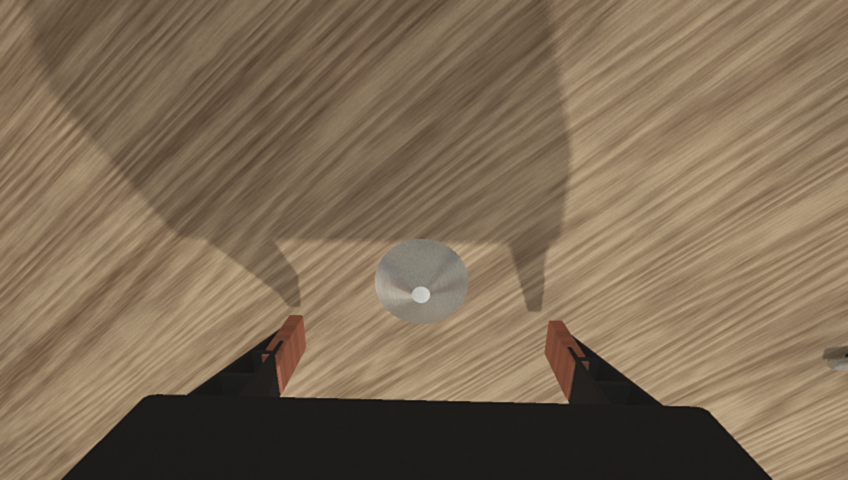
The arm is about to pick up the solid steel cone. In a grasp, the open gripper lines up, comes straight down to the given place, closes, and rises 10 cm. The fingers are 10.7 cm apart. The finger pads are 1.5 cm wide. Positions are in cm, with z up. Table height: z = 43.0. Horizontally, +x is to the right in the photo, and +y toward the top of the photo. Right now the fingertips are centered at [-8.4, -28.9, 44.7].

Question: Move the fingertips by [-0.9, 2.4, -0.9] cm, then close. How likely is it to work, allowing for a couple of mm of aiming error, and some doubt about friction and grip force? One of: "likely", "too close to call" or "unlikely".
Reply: unlikely

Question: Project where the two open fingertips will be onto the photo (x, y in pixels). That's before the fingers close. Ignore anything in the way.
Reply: [285, 272] and [525, 277]

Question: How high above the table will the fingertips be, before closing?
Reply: 0.7 cm
